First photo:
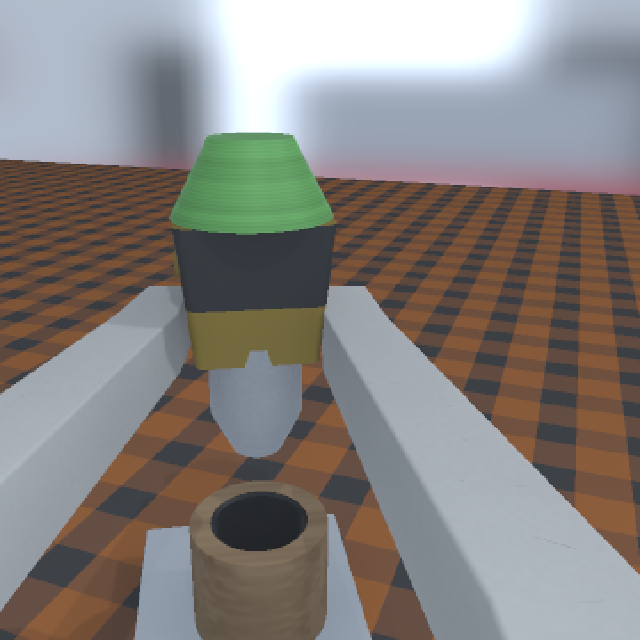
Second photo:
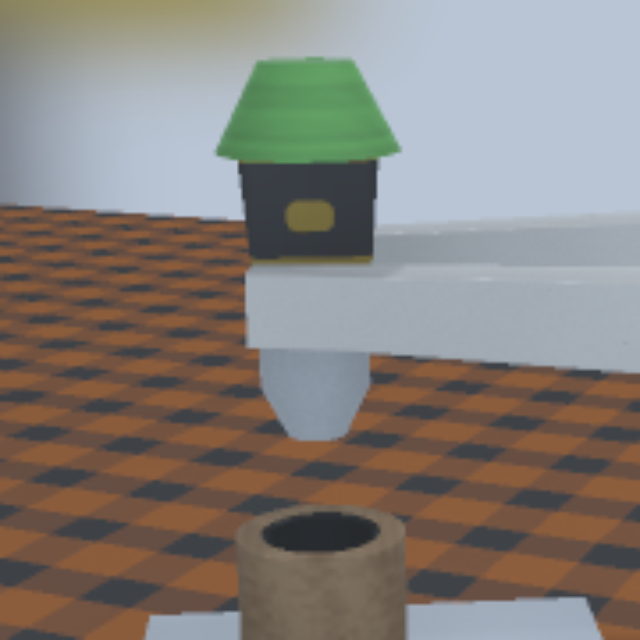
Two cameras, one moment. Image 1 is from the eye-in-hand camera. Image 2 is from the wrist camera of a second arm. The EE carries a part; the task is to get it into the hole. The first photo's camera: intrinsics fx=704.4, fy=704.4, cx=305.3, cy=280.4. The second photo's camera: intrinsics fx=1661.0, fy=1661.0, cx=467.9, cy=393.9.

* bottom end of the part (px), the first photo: (257, 444)
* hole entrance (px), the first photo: (259, 519)
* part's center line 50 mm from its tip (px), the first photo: (251, 179)
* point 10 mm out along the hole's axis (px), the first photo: (258, 474)
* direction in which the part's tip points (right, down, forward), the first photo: [0.00, 0.96, 0.29]
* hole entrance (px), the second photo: (320, 532)
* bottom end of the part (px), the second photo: (317, 432)
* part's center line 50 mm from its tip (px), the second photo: (306, 110)
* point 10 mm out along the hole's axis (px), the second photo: (318, 472)
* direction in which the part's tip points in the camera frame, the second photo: [0.01, 0.96, 0.26]
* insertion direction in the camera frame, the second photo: [0.01, 0.96, 0.26]
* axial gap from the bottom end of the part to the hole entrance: 16.5 mm
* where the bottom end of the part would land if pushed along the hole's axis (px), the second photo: (320, 532)
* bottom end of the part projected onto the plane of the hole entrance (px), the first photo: (259, 519)
